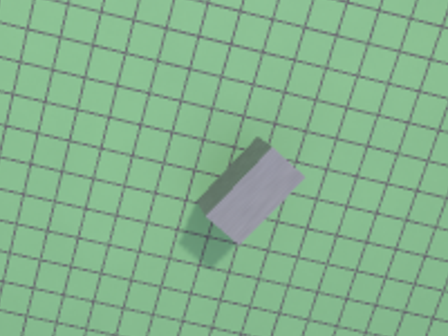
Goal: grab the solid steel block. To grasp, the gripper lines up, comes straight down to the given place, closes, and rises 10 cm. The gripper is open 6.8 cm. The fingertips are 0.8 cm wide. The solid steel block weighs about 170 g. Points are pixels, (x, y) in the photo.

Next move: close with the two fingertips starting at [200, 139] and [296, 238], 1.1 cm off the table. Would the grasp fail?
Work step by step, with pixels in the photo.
Way in: clear.
The fingers overlap it by 1.2 cm from their tips.
Width at the pads: 2.1 cm
Once gripped, the pads press on it head-on.
Weight: about 170 g
Center of mass: [248, 189], 0.1 cm horizontally from the middle of where it's gripped
The pads can hold that.
Answer: No.
